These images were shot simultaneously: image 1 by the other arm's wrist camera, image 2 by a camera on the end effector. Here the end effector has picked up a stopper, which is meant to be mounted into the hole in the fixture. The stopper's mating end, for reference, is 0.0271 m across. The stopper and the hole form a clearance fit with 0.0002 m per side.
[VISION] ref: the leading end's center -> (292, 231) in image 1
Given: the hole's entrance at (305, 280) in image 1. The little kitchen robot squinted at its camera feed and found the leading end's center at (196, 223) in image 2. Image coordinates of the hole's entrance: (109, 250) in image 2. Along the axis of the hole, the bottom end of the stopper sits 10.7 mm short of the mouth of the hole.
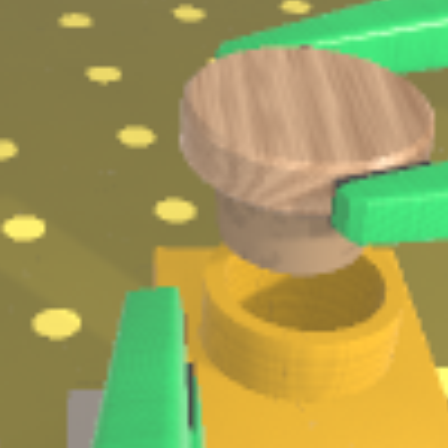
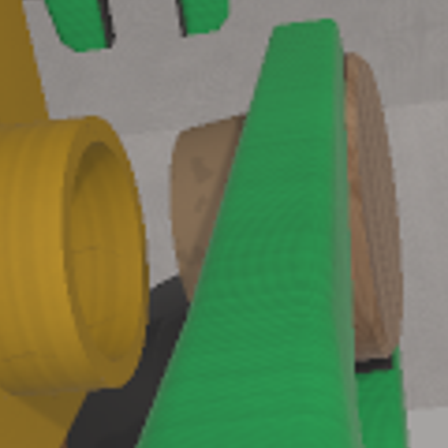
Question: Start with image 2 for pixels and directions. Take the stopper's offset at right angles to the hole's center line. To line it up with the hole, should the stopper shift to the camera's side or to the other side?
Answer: the camera's side
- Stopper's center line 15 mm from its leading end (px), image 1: (303, 150)
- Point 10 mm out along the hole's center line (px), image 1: (312, 231)
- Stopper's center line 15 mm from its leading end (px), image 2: (313, 210)
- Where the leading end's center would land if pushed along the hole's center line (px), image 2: (114, 231)
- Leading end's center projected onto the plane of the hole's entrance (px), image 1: (285, 284)
